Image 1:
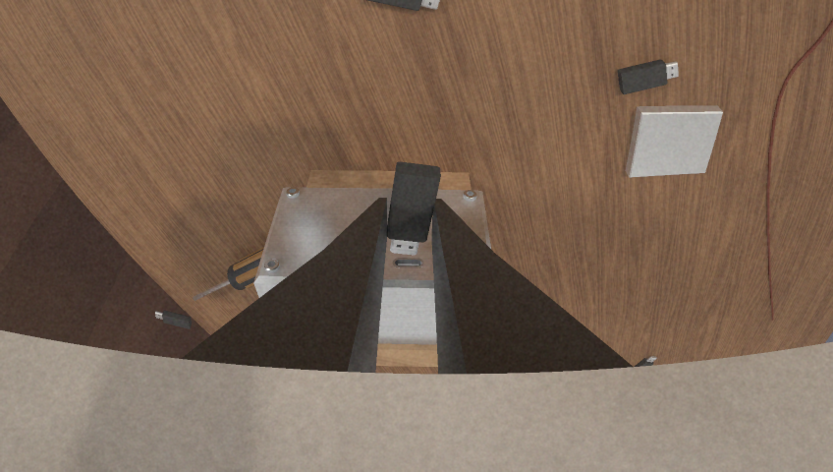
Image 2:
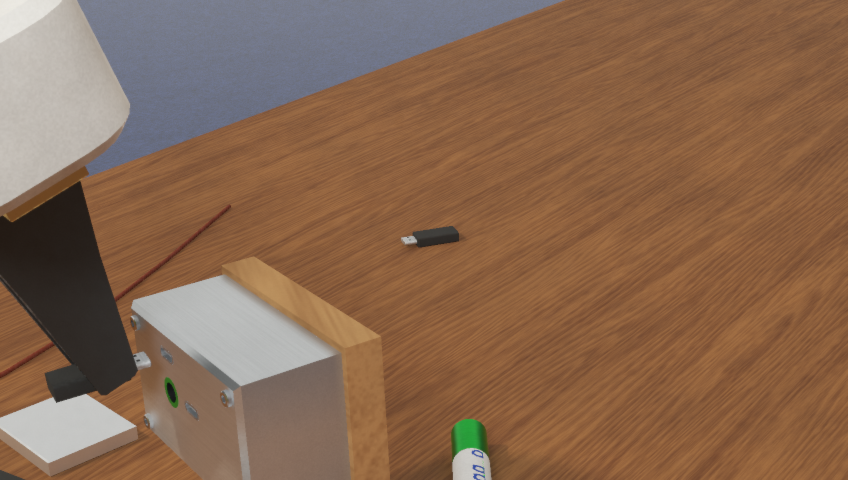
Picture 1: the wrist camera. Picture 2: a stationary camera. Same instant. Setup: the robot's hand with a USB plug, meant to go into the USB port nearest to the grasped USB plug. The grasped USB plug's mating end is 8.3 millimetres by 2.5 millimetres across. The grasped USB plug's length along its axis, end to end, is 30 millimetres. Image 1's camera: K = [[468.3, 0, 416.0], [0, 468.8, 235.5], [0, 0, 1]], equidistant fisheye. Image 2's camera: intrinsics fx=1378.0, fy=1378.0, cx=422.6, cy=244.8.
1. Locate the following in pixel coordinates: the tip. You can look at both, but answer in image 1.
(403, 251)
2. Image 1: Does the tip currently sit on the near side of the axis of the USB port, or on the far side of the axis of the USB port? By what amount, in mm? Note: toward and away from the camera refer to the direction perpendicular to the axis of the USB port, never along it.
Near side, 1 mm
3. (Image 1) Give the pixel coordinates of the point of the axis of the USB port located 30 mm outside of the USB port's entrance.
(409, 189)
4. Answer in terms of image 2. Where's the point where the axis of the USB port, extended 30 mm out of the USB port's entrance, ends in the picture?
(74, 383)
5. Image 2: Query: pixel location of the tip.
(147, 358)
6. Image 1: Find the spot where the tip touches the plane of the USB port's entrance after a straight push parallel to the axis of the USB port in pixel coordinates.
(403, 266)
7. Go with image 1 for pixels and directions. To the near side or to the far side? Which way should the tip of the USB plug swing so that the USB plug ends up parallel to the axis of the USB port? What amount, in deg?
Far side, 3°
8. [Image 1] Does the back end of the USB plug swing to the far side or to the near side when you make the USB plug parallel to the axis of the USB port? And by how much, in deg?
Near side, 3°
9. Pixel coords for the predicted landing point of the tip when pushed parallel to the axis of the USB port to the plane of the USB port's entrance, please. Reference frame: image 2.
(168, 352)
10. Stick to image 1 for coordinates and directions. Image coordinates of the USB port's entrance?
(408, 262)
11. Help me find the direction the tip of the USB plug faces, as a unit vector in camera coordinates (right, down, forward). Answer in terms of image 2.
[0.89, -0.26, 0.38]
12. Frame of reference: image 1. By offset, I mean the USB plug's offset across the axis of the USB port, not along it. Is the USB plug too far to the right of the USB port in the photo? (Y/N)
N
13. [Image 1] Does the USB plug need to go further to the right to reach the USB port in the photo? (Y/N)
Y
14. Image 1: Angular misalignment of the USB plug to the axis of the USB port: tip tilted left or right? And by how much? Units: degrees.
Left, 7°
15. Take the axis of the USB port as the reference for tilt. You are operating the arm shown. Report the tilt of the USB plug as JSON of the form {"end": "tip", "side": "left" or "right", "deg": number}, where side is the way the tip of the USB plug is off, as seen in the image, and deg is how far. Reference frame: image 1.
{"end": "tip", "side": "left", "deg": 7}
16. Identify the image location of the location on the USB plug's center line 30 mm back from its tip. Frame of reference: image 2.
(51, 387)
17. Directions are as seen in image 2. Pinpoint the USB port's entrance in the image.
(166, 355)
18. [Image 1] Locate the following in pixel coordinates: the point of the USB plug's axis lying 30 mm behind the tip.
(418, 170)
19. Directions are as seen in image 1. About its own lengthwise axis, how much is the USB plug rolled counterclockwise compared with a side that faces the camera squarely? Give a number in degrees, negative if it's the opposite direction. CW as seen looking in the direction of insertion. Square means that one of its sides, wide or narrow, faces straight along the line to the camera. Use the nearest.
6
